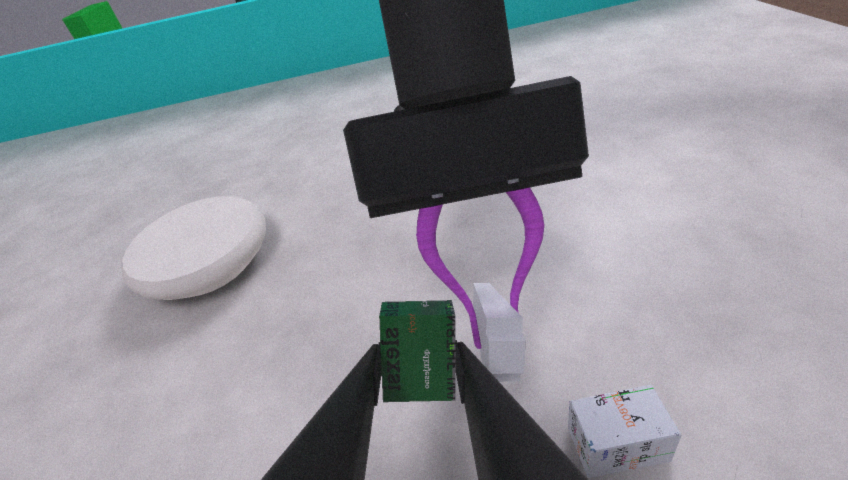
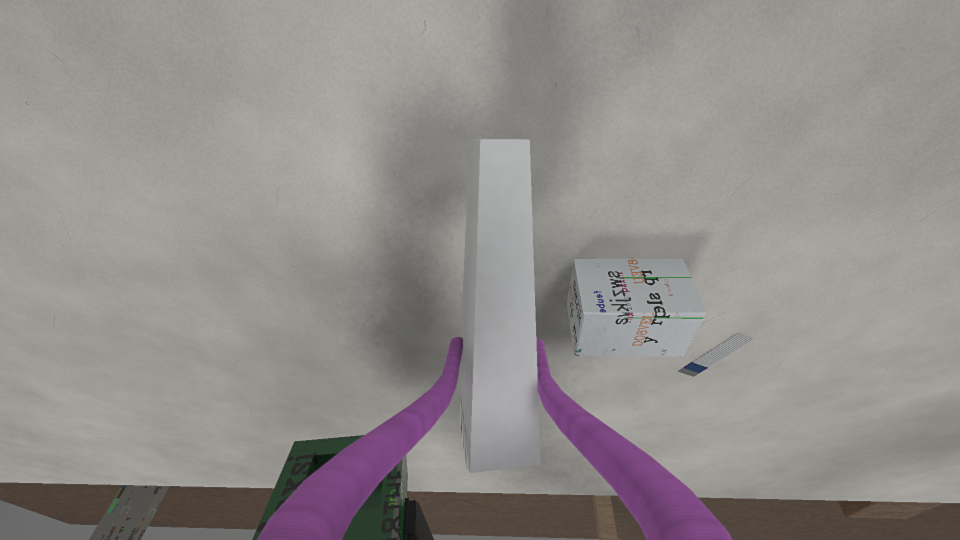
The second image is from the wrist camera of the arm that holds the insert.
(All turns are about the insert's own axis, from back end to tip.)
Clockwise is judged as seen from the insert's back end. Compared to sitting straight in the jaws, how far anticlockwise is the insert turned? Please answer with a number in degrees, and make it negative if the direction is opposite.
10.1
